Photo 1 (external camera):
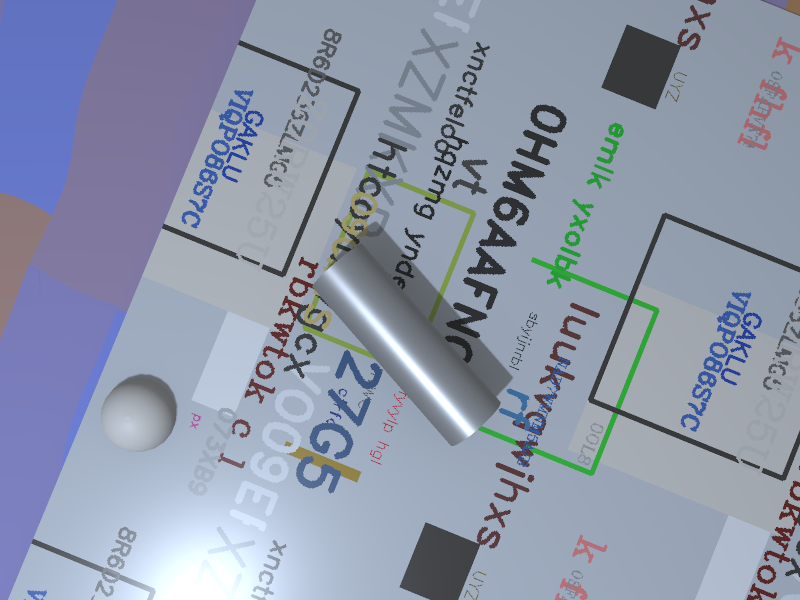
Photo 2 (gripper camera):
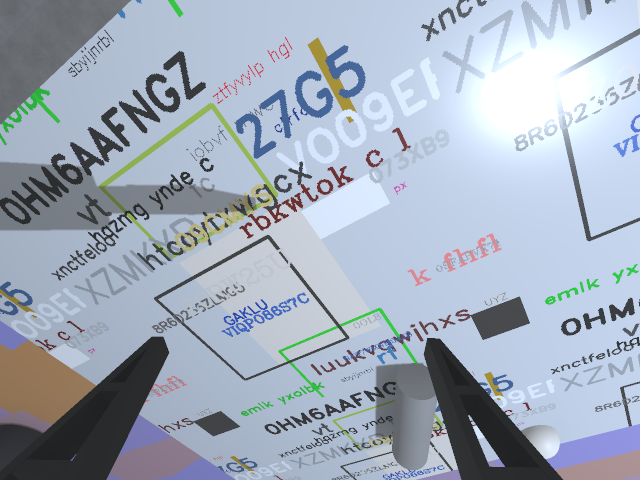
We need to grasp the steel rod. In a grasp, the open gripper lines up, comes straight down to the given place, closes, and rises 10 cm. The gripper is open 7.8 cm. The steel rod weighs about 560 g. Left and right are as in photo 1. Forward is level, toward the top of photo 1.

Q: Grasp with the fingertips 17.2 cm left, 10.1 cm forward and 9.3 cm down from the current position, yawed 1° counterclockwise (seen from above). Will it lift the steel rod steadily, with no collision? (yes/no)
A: yes
